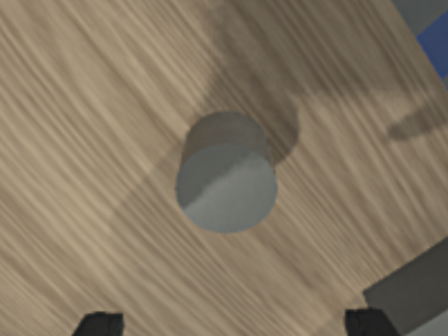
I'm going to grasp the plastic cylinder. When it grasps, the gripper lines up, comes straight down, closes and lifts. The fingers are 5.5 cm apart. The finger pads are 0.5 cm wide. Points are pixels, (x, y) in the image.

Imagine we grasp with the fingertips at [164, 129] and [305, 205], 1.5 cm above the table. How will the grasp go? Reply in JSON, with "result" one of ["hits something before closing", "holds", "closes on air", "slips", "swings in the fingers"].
{"result": "holds"}
